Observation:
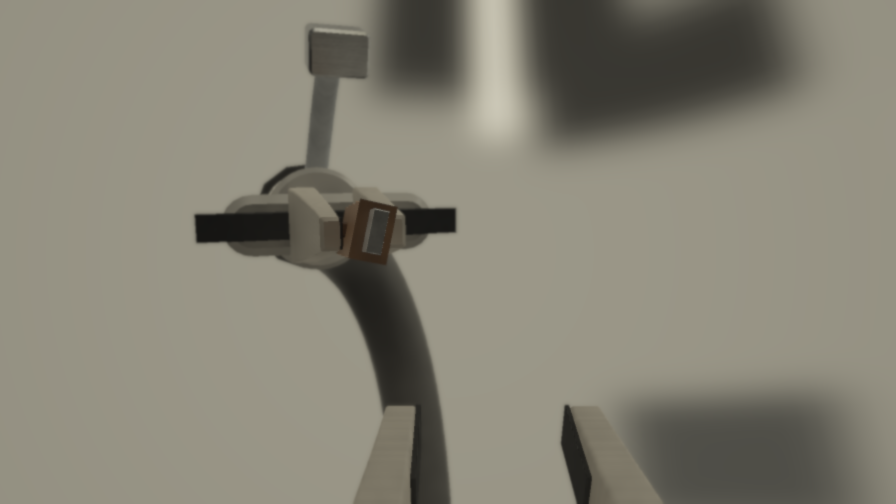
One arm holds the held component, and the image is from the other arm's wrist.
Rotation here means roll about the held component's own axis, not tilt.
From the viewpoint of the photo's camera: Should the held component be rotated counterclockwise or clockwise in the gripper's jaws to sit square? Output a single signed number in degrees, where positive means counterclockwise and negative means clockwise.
14.0

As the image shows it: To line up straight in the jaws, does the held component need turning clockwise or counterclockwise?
Counterclockwise

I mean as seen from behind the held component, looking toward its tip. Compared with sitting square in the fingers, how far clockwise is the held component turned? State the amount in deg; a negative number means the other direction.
-14.0

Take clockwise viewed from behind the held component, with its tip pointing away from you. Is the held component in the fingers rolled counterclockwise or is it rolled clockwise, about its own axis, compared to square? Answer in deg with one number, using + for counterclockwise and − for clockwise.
14.0
